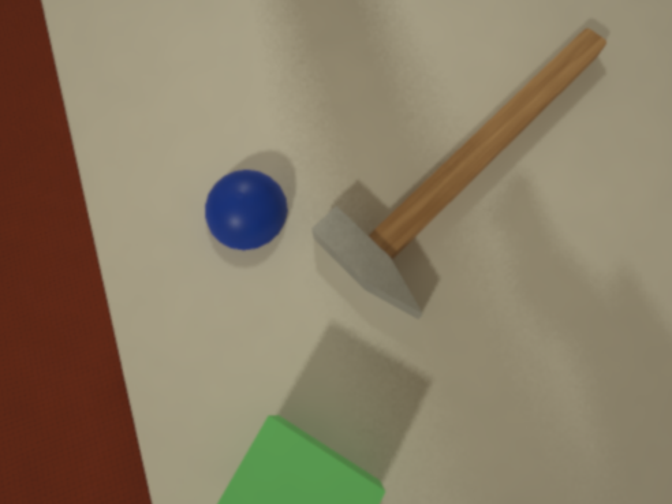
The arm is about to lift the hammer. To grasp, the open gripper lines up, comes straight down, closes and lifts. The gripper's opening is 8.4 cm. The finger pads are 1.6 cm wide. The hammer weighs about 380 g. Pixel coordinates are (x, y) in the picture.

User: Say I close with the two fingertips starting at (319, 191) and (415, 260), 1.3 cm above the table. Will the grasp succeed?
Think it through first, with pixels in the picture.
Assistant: Way in: clear.
The fingers overlap it by 1.0 cm from their tips.
Width at the pads: 5.3 cm
Once gripped, the pads press on it about 5° from head-on.
Weight: about 380 g
Center of mass: (383, 238), 1.2 cm horizontally from the middle of where it's gripped
The pads can hold that.
Answer: Yes
